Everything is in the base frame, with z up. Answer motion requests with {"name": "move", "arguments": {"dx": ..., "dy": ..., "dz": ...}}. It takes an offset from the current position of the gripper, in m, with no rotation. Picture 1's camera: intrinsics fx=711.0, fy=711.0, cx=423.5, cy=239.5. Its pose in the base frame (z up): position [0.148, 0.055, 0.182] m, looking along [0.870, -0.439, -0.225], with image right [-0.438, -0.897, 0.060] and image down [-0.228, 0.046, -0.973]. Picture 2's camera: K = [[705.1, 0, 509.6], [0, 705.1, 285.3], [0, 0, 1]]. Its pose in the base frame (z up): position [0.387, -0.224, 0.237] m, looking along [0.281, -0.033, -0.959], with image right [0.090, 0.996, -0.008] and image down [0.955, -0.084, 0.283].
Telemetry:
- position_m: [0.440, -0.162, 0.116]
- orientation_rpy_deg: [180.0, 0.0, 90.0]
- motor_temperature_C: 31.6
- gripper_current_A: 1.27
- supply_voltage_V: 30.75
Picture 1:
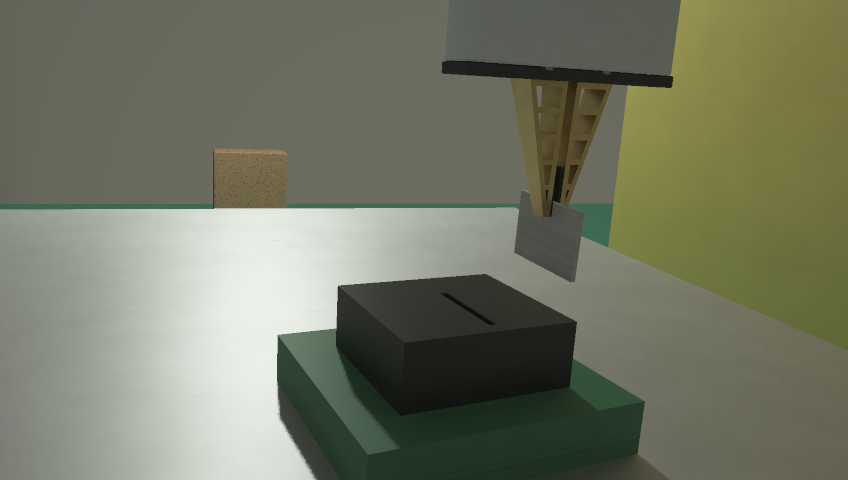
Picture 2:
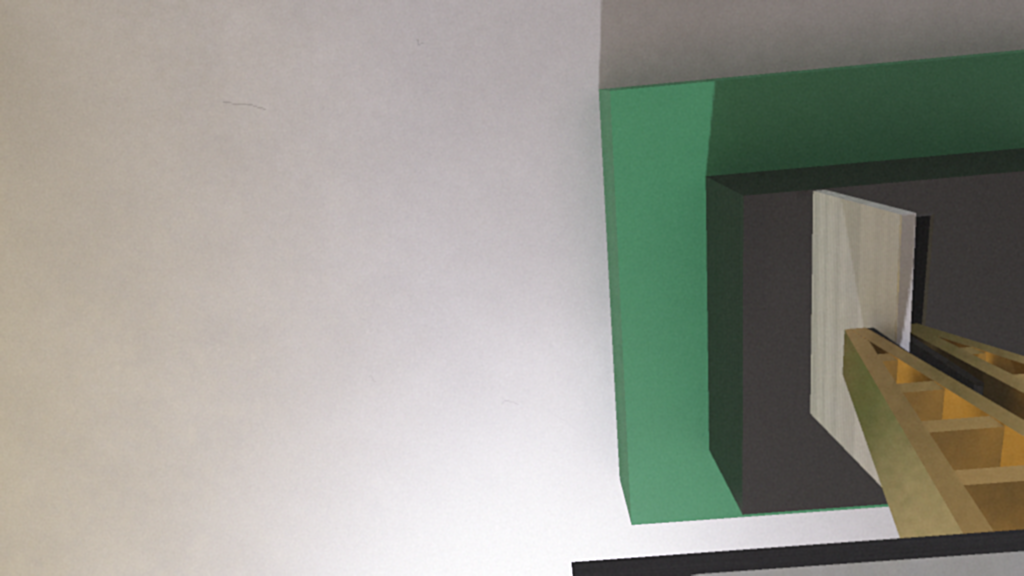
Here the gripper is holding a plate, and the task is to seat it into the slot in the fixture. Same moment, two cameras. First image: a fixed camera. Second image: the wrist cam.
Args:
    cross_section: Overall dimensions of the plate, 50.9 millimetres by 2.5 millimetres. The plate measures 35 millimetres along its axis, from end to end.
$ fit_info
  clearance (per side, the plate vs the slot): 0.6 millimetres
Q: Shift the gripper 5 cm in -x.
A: {"name": "move", "arguments": {"dx": -0.050, "dy": 0.000, "dz": 0.000}}

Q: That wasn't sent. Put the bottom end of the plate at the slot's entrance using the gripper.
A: {"name": "move", "arguments": {"dx": 0.014, "dy": 0.035, "dz": -0.024}}

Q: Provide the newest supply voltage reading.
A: 30.75 V
